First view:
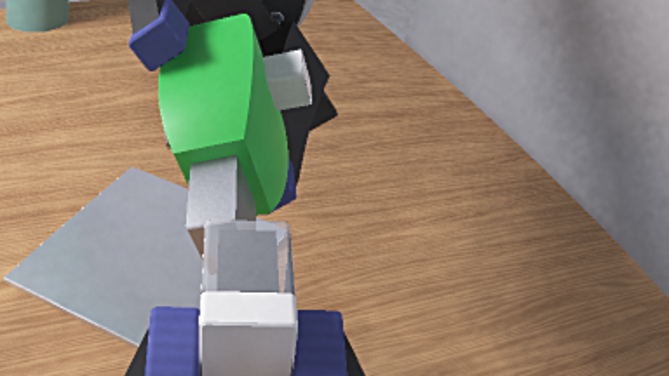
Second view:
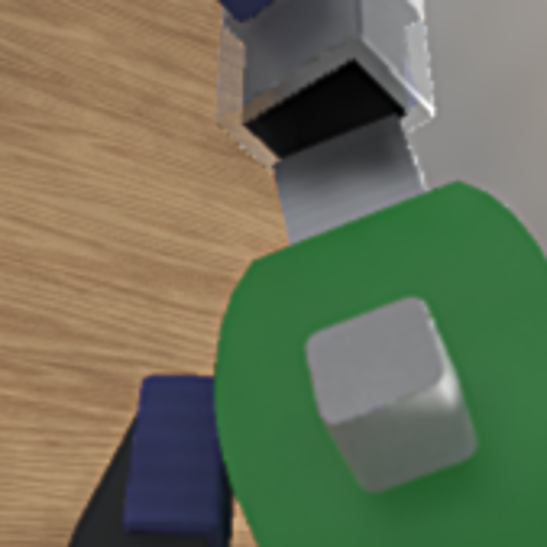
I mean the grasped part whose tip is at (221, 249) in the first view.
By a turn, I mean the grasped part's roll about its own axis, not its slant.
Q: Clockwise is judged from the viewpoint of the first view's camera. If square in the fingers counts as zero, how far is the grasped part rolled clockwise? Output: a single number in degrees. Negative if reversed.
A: 19
